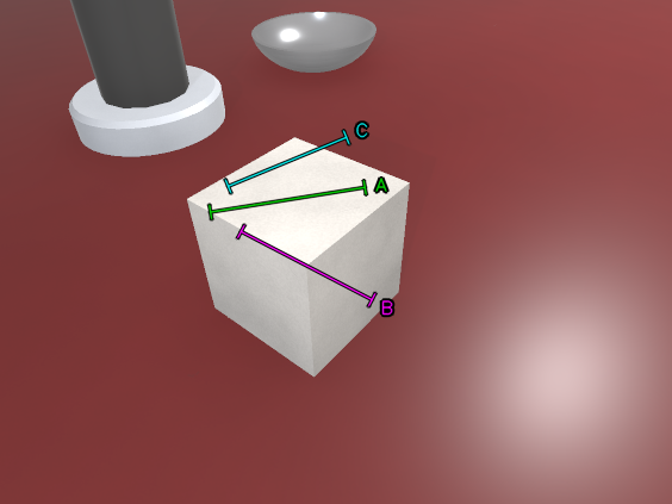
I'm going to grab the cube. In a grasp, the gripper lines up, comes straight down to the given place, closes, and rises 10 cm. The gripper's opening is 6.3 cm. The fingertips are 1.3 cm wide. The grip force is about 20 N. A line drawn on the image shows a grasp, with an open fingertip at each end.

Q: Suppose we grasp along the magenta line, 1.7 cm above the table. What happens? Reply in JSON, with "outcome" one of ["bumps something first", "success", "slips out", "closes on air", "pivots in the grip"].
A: {"outcome": "success"}
